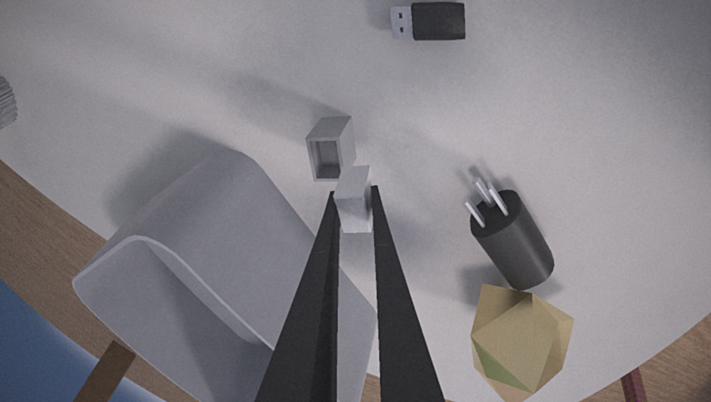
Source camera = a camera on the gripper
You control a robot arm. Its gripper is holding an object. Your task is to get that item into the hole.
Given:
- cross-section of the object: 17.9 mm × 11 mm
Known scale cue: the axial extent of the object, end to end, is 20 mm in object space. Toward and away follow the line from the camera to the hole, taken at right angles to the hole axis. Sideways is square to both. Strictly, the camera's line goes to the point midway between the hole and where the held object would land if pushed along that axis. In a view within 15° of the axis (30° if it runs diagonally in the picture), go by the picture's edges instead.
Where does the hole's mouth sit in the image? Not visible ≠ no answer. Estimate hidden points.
(325, 160)

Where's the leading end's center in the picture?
(360, 183)

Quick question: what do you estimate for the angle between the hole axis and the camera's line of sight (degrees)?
33

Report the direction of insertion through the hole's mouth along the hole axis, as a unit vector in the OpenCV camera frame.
[0.20, -0.56, 0.80]

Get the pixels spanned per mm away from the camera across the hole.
1.9

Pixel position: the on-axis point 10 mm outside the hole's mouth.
(319, 171)

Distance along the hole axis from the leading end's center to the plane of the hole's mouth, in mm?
13.5 mm

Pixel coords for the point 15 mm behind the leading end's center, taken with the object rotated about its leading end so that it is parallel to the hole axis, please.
(352, 204)

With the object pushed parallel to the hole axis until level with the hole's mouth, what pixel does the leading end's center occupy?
(366, 167)

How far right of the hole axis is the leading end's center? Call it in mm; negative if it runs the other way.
+17.4

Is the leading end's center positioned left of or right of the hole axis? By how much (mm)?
17.4 mm right

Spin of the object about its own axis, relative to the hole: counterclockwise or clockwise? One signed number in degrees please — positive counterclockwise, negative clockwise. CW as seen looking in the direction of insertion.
+2

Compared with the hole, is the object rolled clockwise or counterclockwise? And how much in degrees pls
2° counterclockwise

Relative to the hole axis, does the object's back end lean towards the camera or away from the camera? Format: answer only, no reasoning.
away

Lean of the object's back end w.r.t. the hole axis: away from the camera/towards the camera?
away

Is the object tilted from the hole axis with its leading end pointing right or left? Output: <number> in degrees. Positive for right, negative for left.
-5

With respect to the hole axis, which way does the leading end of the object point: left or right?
left
